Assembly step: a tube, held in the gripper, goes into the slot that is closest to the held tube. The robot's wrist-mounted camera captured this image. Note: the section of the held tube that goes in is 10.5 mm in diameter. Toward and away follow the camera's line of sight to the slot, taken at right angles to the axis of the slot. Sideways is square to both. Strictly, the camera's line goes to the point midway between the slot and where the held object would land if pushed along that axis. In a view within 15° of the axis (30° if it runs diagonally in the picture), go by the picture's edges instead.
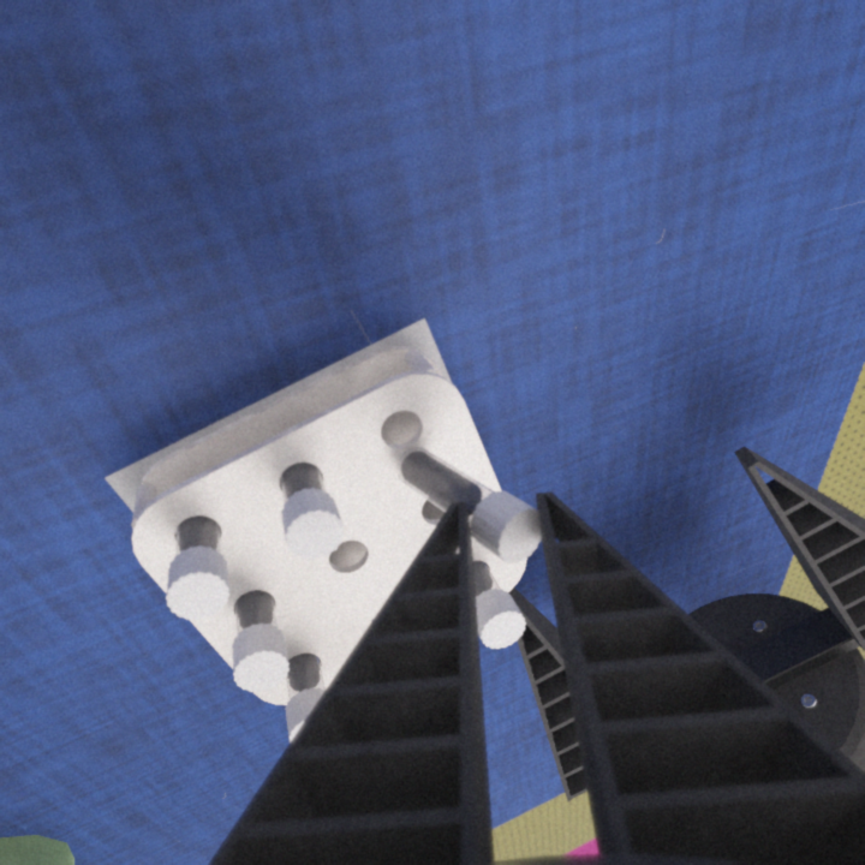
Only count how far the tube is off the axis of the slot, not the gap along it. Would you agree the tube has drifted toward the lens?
No
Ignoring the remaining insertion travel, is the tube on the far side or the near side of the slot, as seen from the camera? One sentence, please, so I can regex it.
It is on the far side.
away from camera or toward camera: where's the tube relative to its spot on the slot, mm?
away from camera, 8.9 mm
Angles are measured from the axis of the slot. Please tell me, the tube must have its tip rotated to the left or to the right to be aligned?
To the right.
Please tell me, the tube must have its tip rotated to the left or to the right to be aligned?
To the right.
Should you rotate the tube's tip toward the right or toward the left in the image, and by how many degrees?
Toward the right, 17.9°
